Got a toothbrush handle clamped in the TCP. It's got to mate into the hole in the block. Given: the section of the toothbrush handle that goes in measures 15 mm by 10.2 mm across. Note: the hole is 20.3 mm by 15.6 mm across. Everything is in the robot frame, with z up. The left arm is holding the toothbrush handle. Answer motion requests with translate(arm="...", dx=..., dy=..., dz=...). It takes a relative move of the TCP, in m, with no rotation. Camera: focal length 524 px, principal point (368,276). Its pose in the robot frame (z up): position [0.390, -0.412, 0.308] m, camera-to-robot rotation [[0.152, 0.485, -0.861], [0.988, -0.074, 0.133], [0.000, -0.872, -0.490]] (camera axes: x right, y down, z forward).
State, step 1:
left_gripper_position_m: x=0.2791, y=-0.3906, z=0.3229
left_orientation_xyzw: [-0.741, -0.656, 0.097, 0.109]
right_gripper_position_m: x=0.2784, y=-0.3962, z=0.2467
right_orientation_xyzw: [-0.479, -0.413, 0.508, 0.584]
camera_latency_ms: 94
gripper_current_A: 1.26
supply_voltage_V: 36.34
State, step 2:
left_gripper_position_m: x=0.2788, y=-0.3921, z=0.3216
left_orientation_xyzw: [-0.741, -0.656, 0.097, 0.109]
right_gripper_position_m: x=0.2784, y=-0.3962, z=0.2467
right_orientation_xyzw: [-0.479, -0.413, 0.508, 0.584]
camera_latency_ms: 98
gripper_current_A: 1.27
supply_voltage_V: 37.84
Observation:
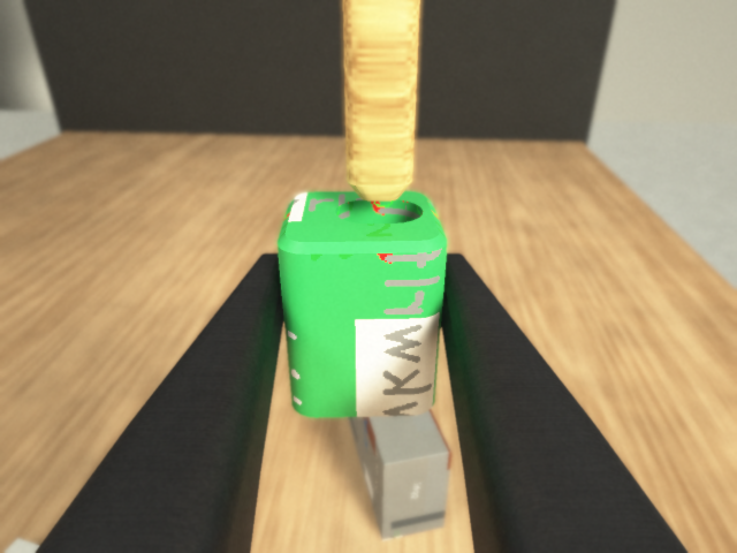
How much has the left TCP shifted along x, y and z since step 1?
x=-0.0003, y=-0.0015, z=-0.0013
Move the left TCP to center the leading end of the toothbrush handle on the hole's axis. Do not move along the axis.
translate(arm="left", dx=0.0000, dy=0.0000, dz=0.0000)
